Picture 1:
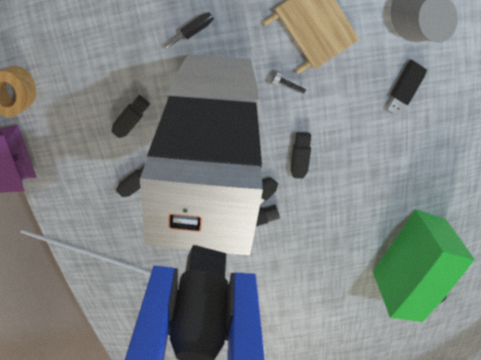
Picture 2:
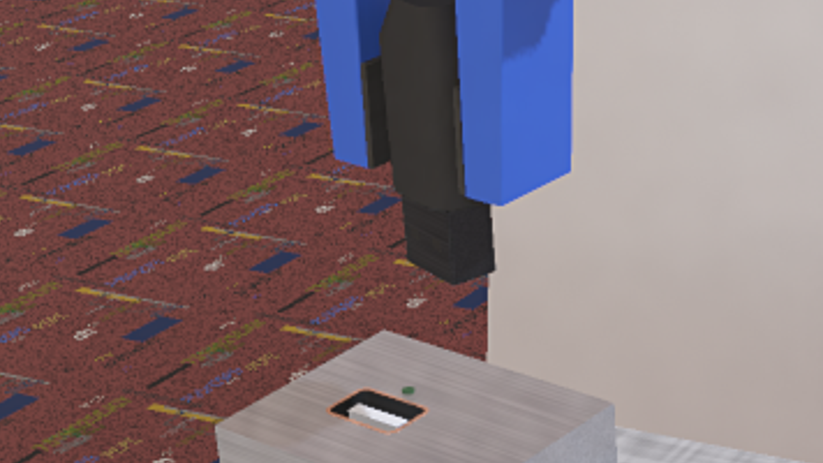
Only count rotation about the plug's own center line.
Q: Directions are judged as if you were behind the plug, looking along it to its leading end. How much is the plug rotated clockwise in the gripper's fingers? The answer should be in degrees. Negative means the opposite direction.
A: 14.2

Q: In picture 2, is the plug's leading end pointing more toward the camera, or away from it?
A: away

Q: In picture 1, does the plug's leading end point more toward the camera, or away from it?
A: away

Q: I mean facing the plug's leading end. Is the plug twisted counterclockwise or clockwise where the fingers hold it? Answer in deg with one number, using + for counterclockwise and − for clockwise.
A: 14.2
